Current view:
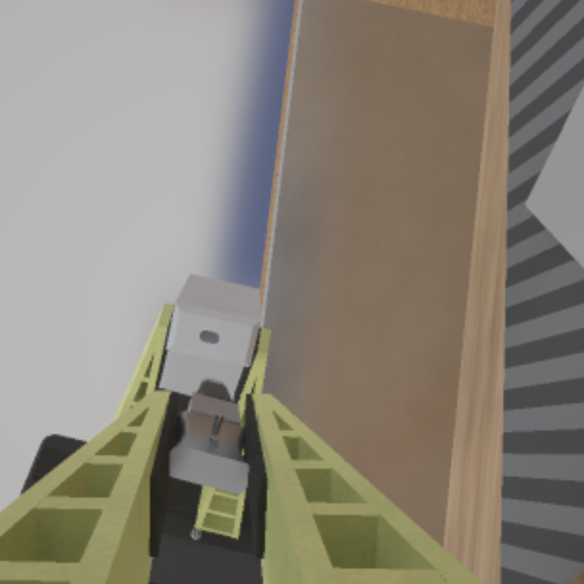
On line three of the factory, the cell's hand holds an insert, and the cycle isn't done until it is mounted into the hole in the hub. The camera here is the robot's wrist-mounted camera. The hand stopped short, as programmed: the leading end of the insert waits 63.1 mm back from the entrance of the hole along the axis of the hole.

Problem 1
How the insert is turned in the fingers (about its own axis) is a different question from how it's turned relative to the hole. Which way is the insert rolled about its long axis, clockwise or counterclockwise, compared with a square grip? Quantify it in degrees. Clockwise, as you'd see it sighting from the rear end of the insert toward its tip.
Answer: 14 degrees clockwise
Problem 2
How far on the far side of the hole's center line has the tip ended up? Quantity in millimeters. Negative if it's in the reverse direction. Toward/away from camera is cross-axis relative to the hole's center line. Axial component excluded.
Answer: -8.2
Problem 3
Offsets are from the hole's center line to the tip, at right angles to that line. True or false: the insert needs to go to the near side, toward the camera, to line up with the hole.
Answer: False
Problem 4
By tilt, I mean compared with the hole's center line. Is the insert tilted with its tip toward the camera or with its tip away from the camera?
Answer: It's tilted 3° with its tip away from the camera.
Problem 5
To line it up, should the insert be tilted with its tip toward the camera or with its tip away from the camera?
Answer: Tilt it 3° with its tip toward the camera.
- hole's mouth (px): (209, 337)
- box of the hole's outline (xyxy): [199, 330, 219, 344]
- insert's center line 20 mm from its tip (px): (211, 418)
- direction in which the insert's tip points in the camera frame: [-0.01, -0.22, 0.98]
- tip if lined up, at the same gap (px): (189, 415)
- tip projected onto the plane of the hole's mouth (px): (226, 315)
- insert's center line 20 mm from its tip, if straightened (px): (206, 422)
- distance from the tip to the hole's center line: 9.0 mm
